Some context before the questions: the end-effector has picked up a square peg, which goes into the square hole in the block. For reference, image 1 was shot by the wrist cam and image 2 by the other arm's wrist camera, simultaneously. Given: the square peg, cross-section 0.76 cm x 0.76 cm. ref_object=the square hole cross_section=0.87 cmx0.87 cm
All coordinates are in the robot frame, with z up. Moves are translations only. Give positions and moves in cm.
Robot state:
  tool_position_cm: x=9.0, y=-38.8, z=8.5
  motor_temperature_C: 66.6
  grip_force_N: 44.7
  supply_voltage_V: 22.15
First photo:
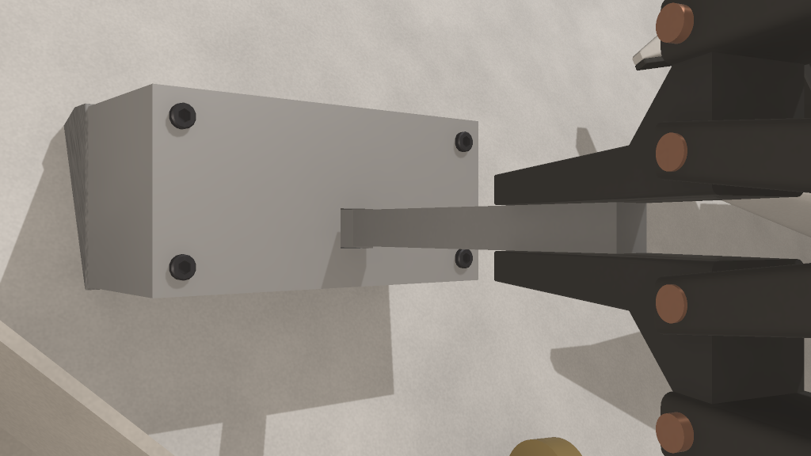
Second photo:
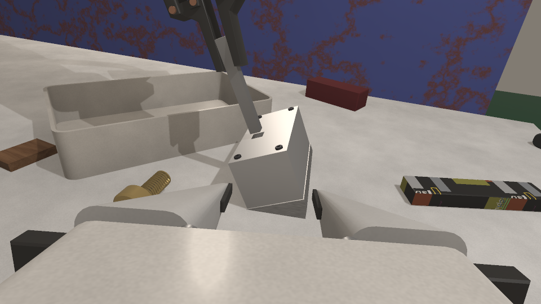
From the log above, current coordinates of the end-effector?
x=9.0, y=-38.8, z=8.5
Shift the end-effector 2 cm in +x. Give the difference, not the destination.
x=2.0, y=0.0, z=0.0
